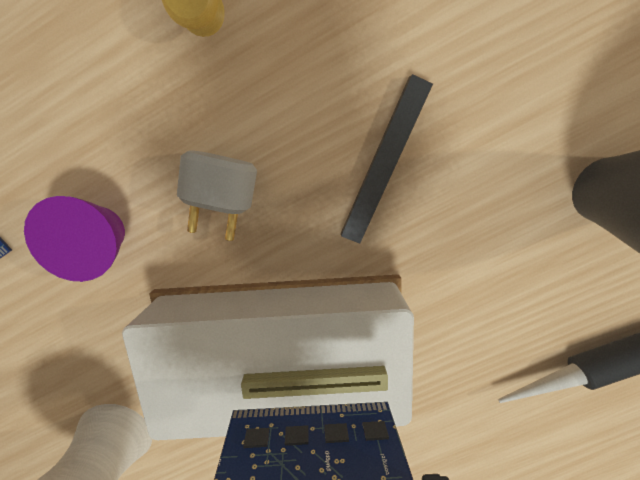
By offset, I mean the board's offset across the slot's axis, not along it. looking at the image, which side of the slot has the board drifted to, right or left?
left
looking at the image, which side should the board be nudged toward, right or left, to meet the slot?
right
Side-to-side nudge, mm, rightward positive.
1.3 mm
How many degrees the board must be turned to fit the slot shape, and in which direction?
3° counterclockwise
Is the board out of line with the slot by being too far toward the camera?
Yes
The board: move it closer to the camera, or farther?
Farther
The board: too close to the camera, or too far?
Too close
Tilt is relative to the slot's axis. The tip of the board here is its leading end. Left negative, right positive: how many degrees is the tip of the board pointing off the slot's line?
-3°
